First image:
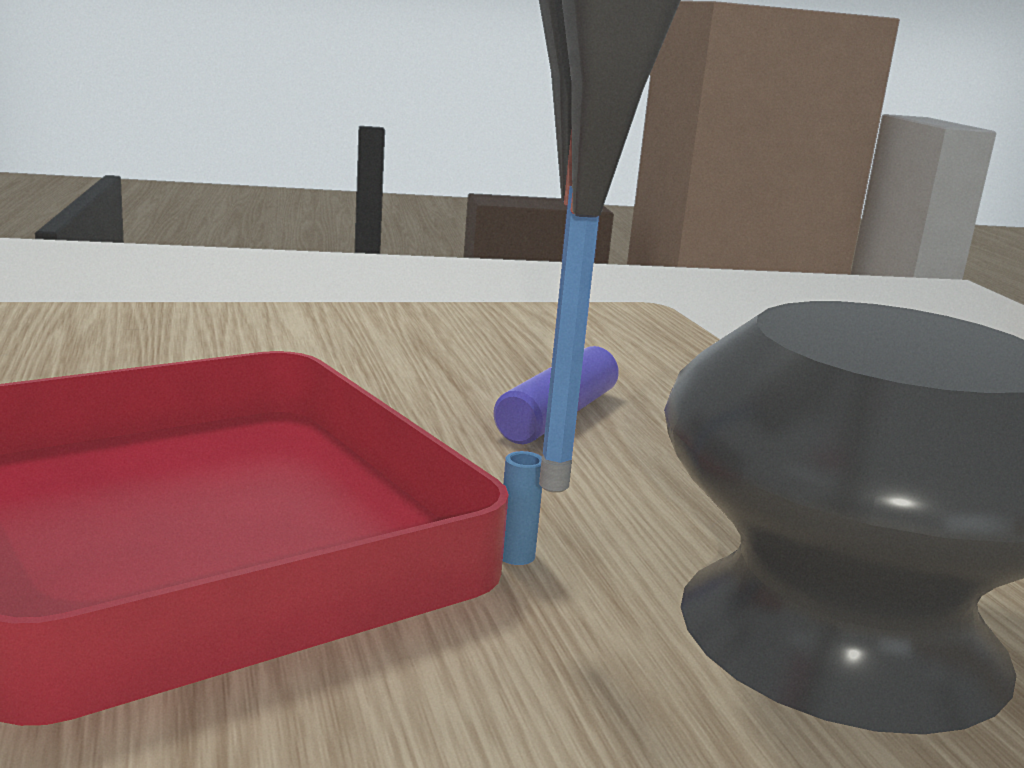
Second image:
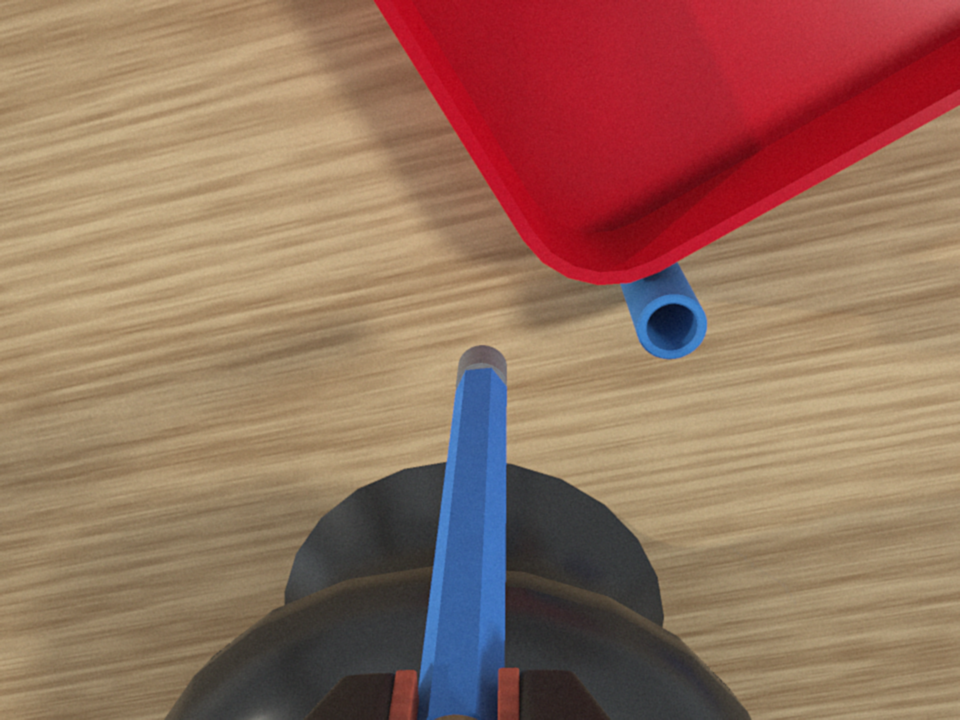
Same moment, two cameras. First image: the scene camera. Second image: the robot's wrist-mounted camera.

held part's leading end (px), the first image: [553, 487]
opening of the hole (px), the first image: [525, 458]
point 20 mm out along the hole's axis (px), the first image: [530, 400]
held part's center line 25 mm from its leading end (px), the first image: [562, 406]
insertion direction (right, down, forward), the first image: [-0.08, 0.94, 0.34]
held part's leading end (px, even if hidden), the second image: [482, 365]
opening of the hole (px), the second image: [672, 328]
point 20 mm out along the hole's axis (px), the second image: [692, 374]
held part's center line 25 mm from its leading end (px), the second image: [478, 432]
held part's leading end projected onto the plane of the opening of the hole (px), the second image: [483, 351]
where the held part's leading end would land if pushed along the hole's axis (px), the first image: [551, 507]

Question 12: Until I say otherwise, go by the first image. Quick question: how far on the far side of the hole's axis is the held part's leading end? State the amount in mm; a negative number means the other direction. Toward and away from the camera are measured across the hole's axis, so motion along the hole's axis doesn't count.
-33

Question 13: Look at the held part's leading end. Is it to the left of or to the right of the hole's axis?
right

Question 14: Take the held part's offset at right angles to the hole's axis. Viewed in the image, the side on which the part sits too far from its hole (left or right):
Right
